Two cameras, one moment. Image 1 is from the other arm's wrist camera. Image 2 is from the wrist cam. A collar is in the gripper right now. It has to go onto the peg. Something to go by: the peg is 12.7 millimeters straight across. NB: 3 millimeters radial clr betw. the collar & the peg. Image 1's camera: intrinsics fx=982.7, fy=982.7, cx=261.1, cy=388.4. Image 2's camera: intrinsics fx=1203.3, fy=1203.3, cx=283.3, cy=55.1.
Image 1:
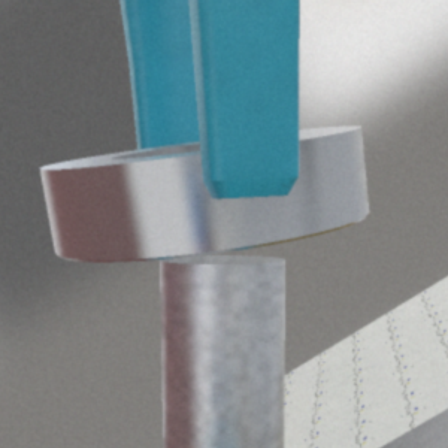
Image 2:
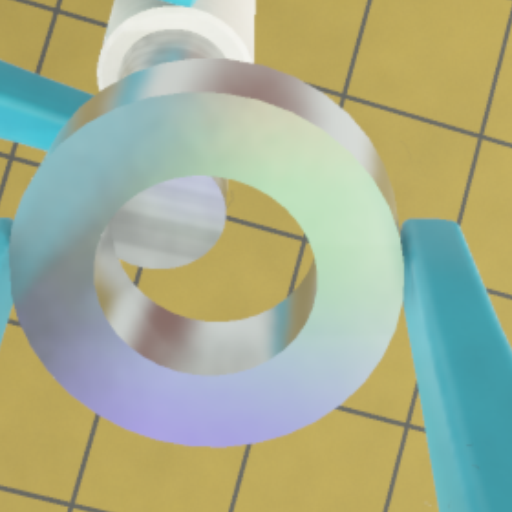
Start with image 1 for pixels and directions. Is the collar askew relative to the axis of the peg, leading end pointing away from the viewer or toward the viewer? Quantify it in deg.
away, 5°

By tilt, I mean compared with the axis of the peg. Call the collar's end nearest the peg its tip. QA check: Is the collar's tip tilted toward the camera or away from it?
The tip is tilted 5° away from the camera.

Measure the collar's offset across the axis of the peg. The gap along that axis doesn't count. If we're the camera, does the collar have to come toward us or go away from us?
toward us

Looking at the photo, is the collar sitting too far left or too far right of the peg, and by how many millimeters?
Too far left, 0.9 mm

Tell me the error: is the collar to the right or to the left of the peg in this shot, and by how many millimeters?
To the left, 0.9 millimeters

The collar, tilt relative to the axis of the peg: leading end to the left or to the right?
right

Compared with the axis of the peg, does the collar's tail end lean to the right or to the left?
left
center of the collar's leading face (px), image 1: (213, 231)
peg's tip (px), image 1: (222, 259)
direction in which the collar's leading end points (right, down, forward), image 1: [0.12, 0.95, 0.28]
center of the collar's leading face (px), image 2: (214, 230)
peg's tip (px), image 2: (157, 212)
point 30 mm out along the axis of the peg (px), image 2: (123, 453)
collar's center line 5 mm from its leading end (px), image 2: (209, 257)
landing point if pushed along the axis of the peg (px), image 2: (215, 214)
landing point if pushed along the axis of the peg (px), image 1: (213, 256)

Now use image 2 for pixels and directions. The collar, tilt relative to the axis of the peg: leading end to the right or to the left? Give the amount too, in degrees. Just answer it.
right, 4°

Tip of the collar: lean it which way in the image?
Left

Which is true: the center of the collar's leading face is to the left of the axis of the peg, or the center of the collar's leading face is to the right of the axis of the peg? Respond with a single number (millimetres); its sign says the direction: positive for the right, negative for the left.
5.4

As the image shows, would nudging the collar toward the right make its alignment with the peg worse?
Yes
